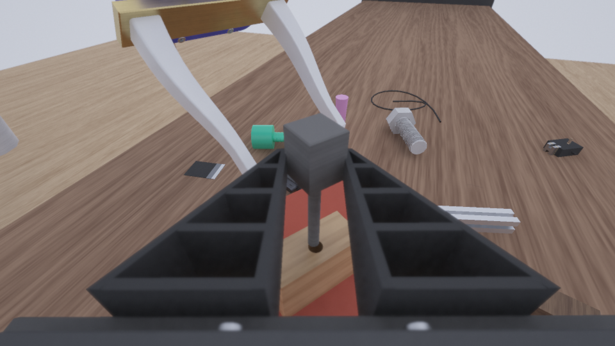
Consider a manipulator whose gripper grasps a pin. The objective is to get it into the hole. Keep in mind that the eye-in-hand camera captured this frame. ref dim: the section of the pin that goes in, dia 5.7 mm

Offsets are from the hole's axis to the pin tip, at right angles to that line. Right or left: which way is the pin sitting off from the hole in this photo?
left
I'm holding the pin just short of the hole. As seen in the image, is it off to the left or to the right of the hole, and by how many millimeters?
To the left, 1.1 mm
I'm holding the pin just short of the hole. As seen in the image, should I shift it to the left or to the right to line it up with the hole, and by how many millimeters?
To the right, 1.1 mm
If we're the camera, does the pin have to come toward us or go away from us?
toward us
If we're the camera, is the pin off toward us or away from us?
away from us
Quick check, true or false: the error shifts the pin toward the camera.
False
